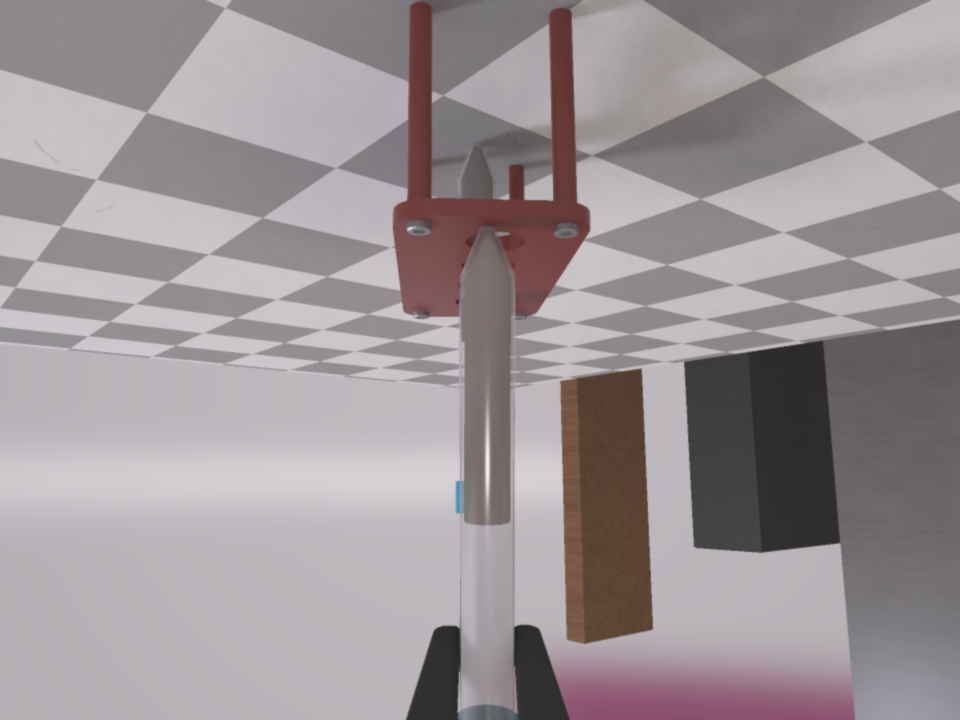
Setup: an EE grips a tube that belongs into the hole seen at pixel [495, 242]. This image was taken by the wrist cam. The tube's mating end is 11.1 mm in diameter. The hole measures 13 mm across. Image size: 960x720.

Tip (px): (487, 226)
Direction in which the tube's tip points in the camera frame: [0.00, -1.00, 0.02]
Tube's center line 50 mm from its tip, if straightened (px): (490, 475)
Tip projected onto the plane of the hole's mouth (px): (487, 225)
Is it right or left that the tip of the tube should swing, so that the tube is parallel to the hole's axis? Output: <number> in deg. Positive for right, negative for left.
-0.7
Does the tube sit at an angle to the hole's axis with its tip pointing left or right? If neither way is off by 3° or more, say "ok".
ok
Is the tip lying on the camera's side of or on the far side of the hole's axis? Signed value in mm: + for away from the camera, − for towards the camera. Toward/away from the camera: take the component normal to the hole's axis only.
-10.6
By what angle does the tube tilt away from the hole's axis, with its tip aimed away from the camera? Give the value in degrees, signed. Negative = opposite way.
-8.2
